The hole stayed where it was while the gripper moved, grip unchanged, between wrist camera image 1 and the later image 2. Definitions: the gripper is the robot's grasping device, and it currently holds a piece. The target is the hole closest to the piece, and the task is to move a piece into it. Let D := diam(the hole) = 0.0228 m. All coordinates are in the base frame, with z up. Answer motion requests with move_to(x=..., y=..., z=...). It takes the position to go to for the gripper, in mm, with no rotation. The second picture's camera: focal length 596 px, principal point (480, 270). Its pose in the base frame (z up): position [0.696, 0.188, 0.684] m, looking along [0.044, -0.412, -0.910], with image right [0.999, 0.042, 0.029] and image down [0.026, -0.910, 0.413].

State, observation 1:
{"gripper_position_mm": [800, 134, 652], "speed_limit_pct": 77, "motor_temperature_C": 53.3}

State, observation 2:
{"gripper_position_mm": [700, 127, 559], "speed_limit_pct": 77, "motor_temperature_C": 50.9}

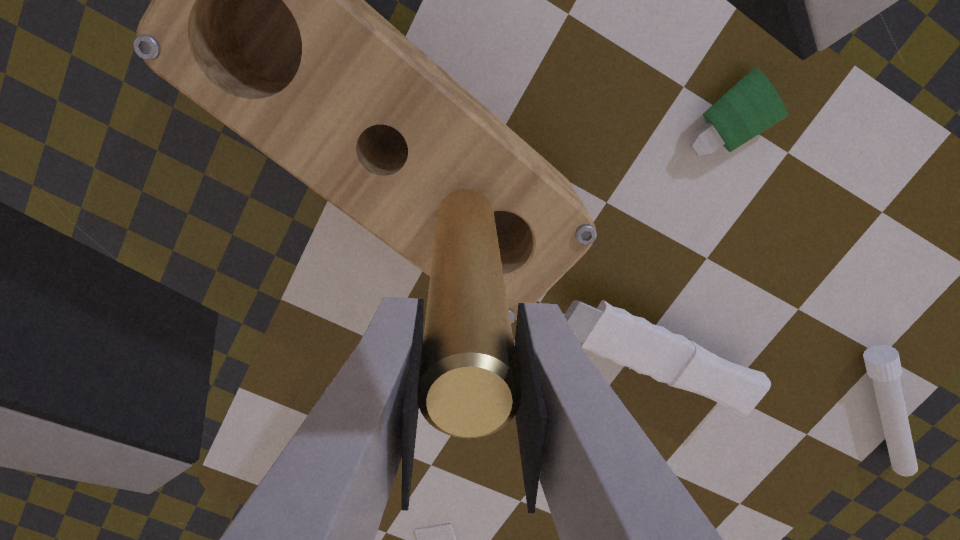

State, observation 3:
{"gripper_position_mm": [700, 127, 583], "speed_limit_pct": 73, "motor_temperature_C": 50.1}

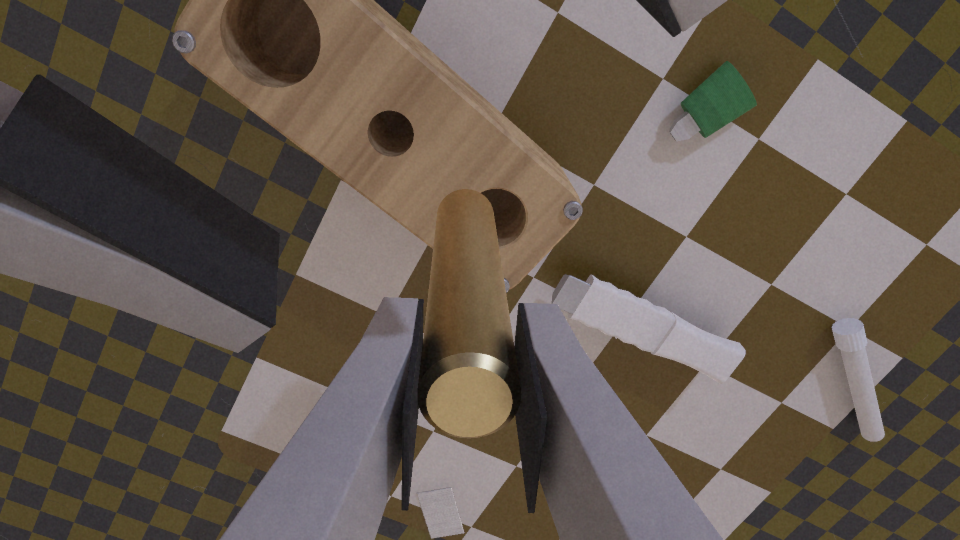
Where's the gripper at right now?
[700, 127, 583]
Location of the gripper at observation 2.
[700, 127, 559]
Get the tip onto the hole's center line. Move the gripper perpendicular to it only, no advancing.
move_to(x=712, y=116, z=583)
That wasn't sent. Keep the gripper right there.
move_to(x=700, y=127, z=583)
